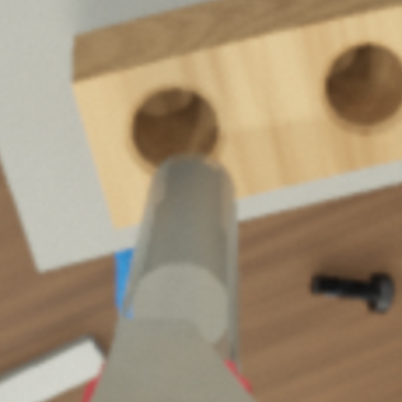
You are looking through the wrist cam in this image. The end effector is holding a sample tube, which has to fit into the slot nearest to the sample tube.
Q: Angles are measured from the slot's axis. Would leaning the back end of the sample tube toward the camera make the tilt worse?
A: Yes
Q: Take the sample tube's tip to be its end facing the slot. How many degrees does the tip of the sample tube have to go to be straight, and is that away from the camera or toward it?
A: 4°, toward the camera
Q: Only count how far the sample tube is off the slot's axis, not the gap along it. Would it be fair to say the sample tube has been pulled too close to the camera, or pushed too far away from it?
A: pushed
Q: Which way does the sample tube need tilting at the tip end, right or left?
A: Left
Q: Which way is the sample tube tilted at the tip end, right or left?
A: Right
